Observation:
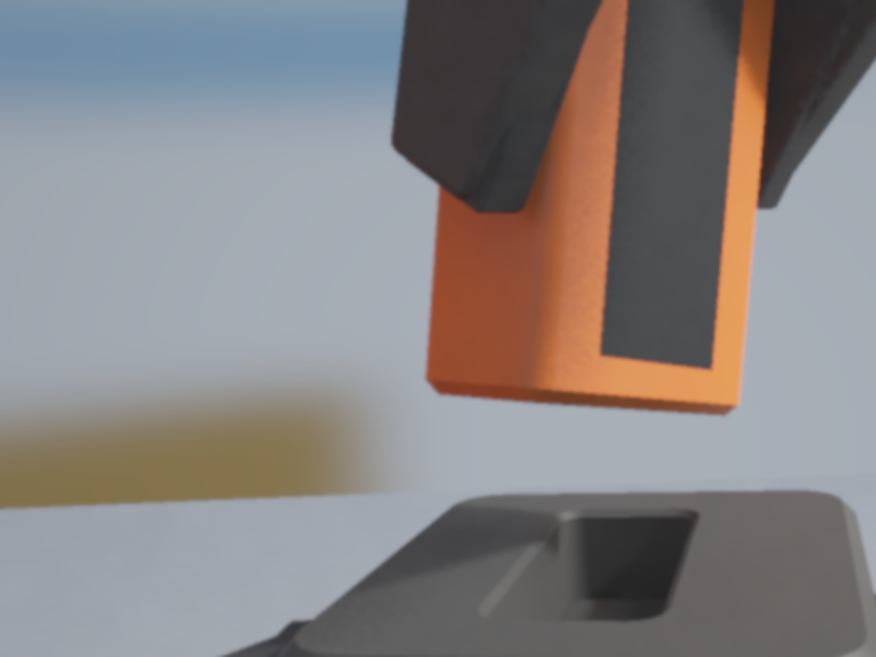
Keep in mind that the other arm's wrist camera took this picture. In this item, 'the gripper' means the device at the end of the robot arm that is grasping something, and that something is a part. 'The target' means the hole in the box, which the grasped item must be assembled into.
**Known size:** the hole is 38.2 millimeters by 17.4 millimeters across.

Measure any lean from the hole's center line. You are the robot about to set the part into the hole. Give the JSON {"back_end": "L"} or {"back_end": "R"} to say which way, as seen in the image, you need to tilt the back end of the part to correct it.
{"back_end": "L"}
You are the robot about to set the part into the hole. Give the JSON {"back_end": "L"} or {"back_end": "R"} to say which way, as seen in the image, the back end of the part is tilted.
{"back_end": "R"}
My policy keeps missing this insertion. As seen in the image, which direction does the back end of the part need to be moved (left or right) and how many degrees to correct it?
Left, 8 degrees
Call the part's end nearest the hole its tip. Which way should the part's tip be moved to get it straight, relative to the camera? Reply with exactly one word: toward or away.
away
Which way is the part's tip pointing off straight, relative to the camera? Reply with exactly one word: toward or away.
toward
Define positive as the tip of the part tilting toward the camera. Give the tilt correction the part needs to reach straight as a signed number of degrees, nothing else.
-9
